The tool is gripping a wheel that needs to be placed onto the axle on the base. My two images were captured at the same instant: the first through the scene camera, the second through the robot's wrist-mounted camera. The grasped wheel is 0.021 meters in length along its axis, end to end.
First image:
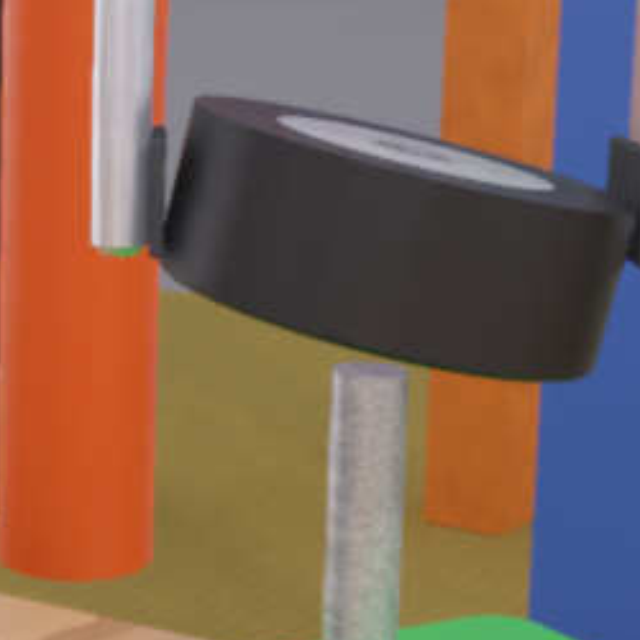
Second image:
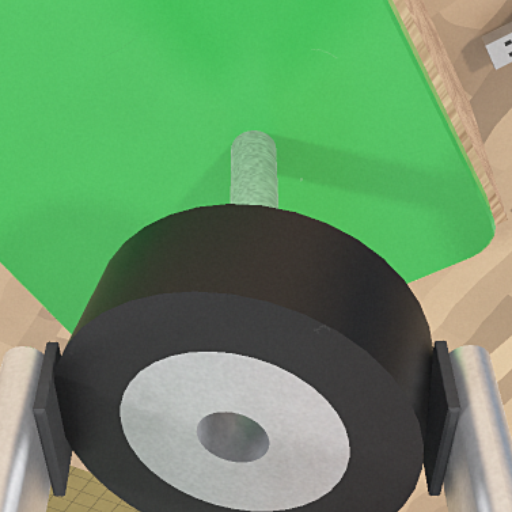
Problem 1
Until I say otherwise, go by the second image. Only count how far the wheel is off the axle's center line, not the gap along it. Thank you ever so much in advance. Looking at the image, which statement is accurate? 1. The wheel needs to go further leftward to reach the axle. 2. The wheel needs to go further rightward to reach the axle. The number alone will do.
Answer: 1

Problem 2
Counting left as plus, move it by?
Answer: 0.7 mm

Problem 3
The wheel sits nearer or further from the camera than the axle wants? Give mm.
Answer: Nearer, 5.9 mm.

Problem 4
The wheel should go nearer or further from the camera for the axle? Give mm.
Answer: Further, 5.9 mm.

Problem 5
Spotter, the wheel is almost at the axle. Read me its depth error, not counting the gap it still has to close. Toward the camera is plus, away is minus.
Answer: +5.9 mm

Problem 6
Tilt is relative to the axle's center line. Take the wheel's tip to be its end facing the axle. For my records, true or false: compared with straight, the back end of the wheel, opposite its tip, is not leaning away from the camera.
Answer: True

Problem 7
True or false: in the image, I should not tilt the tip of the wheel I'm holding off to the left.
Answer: False

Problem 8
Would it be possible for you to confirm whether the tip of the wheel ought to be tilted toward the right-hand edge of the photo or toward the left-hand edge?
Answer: It ought to be tilted toward the left-hand edge.

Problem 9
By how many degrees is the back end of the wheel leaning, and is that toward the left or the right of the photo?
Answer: 12°, toward the left.
